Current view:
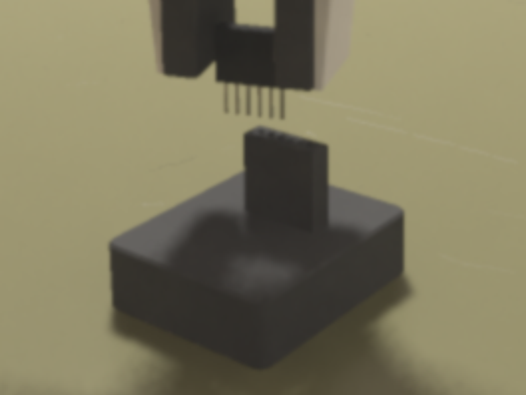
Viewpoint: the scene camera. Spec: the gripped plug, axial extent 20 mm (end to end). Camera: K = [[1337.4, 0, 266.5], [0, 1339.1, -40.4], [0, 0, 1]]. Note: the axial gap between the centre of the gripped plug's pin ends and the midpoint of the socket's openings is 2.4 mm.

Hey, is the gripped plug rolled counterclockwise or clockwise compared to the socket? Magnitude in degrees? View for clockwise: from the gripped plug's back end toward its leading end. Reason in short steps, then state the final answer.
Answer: Across its leading end, its midline runs from (224, 112) to (284, 119)
Matched to the socket, that would run from (230, 108) to (279, 123)
So it's rolled about 21° counterclockwise
Answer: 21° counterclockwise

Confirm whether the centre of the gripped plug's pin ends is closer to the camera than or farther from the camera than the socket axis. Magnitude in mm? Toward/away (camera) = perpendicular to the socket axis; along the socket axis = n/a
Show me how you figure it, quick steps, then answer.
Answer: Leading end at (254, 115), socket at (285, 137)
Gap along the axis ≈ 2.4 mm
Pushed straight in, it lands at (254, 126)
Its miss has a component of 12.0 px farther from the camera
Scale that way ≈ 1.8 px/mm
Offset = 12.0 / 1.8 = 6.7 mm
Answer: 6.7 mm farther
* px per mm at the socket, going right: 4.8
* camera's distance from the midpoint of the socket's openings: 28.3 cm
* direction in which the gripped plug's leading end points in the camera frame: [0.01, 0.96, 0.27]
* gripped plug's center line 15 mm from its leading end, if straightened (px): (253, 49)
